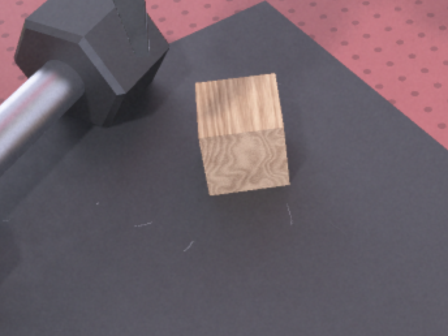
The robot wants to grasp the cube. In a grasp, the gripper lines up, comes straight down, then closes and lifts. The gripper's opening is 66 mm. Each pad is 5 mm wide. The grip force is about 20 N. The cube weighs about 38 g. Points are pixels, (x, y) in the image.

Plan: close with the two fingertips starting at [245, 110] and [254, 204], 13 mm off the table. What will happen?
It's held firmly, and lifts cleanly.
